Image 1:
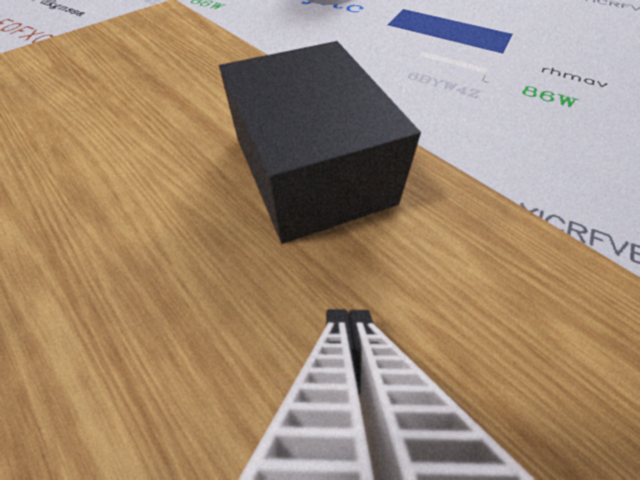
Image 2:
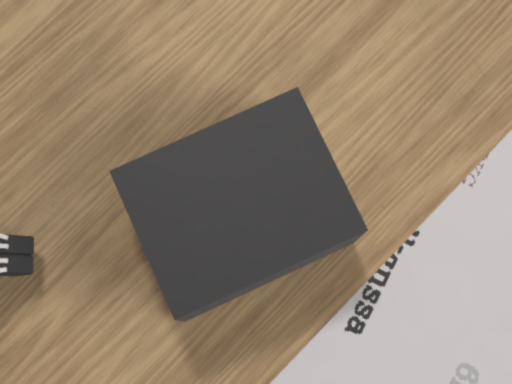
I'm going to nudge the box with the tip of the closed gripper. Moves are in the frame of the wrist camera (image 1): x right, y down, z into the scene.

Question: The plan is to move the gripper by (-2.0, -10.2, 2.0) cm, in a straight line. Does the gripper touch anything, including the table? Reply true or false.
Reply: true

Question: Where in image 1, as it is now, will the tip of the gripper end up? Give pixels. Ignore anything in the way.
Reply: (301, 94)

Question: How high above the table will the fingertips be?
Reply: 4.9 cm
